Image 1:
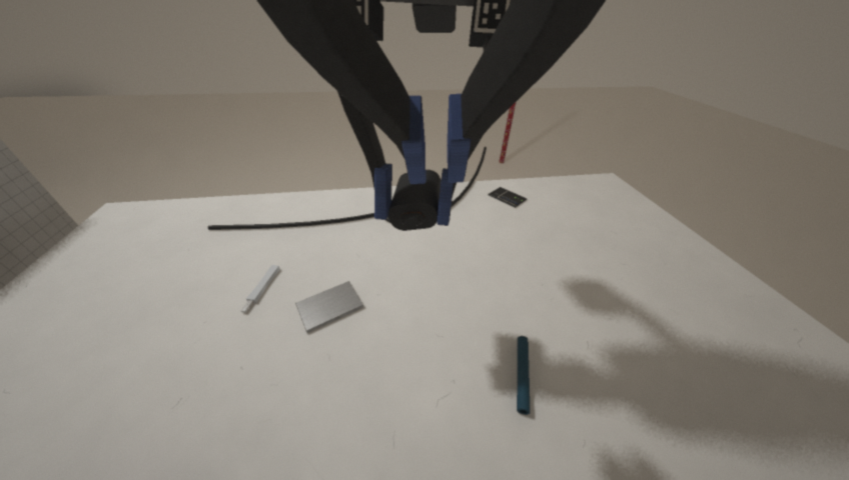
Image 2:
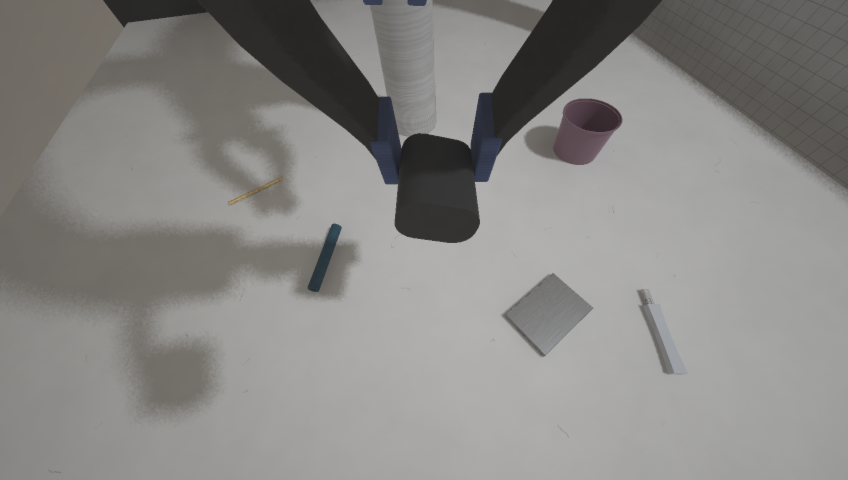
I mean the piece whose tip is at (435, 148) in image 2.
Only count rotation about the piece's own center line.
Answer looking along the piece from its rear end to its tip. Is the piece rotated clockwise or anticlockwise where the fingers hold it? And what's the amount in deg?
clockwise, 14.9 deg

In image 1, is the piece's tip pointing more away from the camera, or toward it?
toward

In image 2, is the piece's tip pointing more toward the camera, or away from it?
away

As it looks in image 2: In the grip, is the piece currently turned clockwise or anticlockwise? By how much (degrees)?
clockwise, 14.9 deg
